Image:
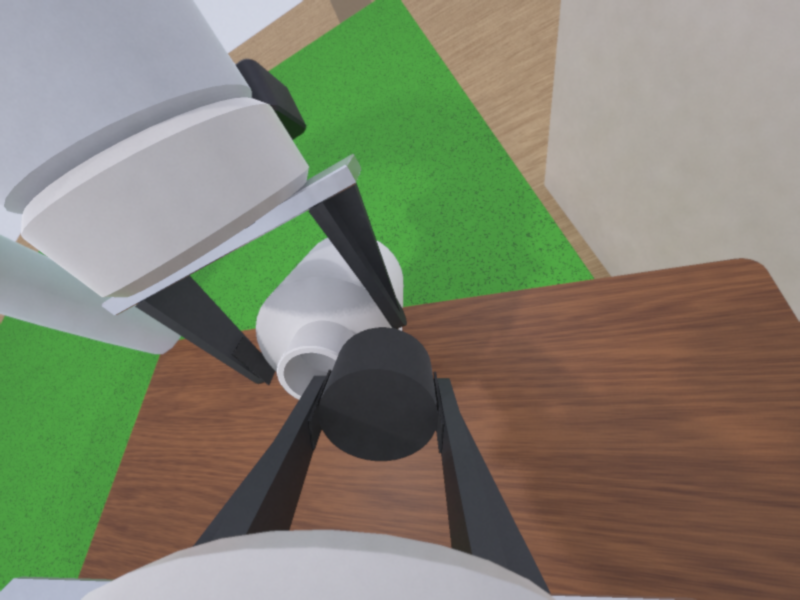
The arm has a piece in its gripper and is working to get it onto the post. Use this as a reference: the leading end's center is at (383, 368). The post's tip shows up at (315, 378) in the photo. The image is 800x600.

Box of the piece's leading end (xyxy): [337, 326, 431, 405]
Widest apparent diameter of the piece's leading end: 94 px
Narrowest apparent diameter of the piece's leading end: 78 px
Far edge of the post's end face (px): (311, 403)
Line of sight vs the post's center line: 46°
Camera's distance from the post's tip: 13.2 cm
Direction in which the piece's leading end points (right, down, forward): [0.02, -0.38, 0.92]
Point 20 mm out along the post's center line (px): (300, 417)
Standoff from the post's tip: 2.0 mm
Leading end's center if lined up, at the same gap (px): (314, 381)
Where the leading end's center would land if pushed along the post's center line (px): (384, 365)
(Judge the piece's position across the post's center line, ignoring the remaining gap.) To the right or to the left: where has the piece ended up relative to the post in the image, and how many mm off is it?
To the right, 26.3 mm
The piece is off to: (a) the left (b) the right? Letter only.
b
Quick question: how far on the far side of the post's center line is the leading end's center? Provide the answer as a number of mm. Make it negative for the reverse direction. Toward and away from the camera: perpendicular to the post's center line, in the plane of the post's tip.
-15.1
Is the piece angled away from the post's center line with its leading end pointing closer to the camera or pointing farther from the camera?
Farther
